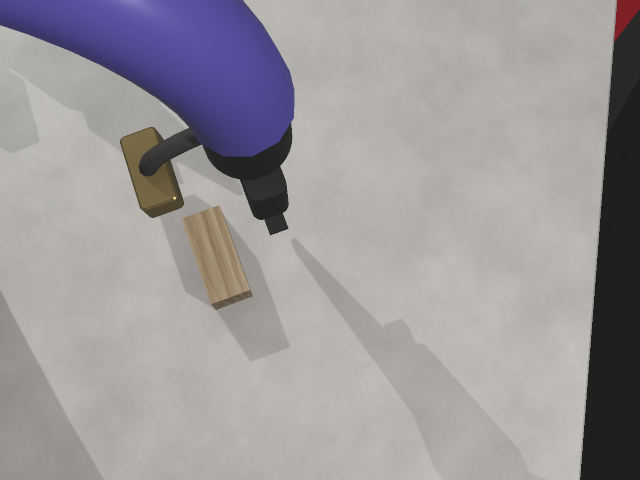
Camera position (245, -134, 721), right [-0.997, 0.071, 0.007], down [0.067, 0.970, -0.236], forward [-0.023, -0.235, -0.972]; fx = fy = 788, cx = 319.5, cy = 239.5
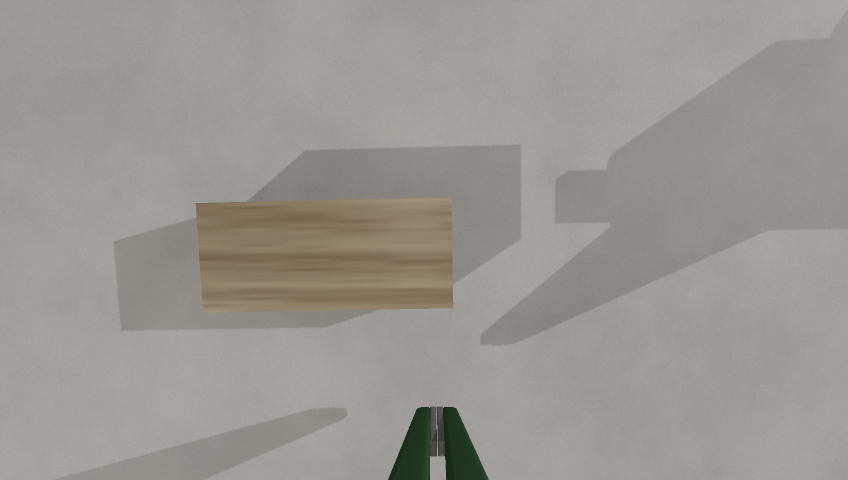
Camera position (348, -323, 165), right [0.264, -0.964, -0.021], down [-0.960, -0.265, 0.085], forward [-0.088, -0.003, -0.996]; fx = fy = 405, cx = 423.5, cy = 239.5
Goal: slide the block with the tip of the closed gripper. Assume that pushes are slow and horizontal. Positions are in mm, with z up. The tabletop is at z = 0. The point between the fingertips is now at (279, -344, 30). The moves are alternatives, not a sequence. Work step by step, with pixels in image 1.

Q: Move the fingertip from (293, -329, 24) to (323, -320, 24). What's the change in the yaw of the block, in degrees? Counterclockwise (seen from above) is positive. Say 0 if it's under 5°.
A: Center of mass: (217, 258)
Path: (247, 216) to (214, 228)
Looking along the push, its line passes 25 mm right of the center of mass.
Pushing on the right turns it counterclockwise.
Answer: 15

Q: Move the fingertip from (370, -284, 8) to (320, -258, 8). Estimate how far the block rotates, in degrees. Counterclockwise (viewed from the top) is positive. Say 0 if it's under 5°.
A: Center of mass: (217, 258)
Path: (167, 273) to (222, 297)
Looking along the push, its line passes 30 mm right of the center of mass.
Pushing on the right turns it counterclockwise.
Answer: 17
